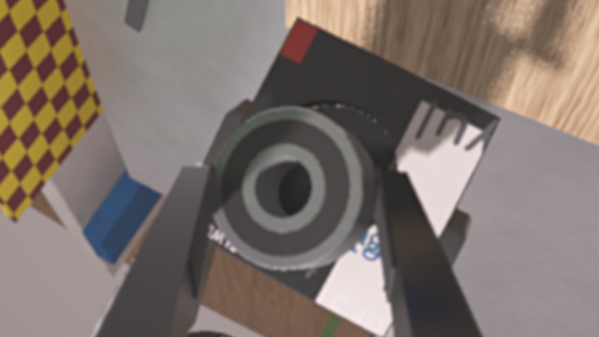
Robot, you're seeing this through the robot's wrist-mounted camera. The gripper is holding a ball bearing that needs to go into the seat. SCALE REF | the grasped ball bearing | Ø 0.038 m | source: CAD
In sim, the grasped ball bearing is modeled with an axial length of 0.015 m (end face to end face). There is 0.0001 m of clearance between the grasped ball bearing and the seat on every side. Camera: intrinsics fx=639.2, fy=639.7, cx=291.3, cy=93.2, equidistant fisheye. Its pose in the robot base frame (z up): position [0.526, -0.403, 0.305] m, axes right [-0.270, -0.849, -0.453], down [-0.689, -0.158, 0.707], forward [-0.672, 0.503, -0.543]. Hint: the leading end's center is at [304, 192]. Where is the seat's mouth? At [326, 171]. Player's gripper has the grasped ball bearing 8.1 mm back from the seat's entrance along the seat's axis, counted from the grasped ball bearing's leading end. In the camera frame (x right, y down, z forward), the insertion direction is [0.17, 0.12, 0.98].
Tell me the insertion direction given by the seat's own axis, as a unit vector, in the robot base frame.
[-0.78, 0.33, -0.52]
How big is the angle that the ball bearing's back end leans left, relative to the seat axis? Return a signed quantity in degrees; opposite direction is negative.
11
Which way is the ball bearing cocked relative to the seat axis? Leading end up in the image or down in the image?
down
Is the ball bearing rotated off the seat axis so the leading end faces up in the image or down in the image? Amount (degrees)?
down, 7 degrees
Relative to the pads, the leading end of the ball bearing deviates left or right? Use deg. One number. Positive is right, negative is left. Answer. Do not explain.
21
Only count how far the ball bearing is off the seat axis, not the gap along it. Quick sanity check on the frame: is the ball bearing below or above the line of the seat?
Below
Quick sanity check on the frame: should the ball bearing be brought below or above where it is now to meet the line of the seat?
Above
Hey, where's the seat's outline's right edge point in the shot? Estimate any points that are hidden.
[398, 171]
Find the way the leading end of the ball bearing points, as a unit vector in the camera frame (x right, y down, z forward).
[0.36, 0.22, 0.91]
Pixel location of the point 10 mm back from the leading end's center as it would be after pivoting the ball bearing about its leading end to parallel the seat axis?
[298, 194]
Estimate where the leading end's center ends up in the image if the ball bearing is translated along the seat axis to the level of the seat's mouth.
[309, 191]
